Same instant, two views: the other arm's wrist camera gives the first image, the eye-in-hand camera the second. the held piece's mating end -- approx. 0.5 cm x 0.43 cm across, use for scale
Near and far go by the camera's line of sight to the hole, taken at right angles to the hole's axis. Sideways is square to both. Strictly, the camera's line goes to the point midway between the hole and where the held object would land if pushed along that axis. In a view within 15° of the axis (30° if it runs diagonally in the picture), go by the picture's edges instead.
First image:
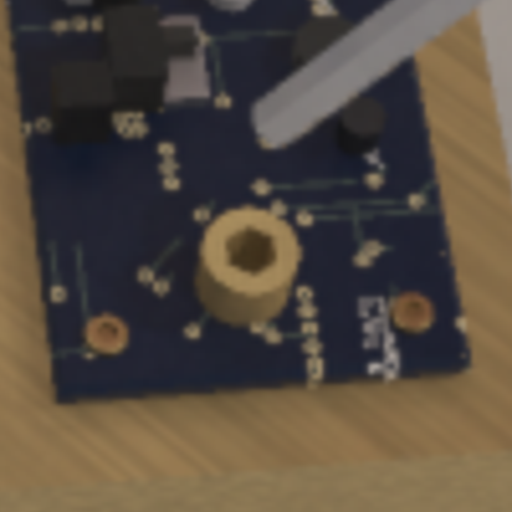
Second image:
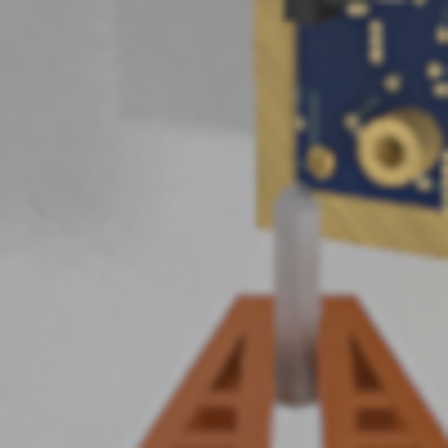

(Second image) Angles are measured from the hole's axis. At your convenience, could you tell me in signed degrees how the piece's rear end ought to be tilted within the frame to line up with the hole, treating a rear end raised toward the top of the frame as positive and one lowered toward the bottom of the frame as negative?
+17°
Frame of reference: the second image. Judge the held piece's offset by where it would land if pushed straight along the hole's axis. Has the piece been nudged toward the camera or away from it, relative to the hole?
Away from it
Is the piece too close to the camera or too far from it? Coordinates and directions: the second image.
Too far
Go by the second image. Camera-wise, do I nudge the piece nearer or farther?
nearer
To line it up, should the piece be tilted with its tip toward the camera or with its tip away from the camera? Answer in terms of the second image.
Tilt it 23° with its tip toward the camera.
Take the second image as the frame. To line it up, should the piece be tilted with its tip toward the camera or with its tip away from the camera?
Tilt it 23° with its tip toward the camera.
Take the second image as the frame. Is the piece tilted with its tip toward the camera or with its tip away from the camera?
It's tilted 23° with its tip away from the camera.
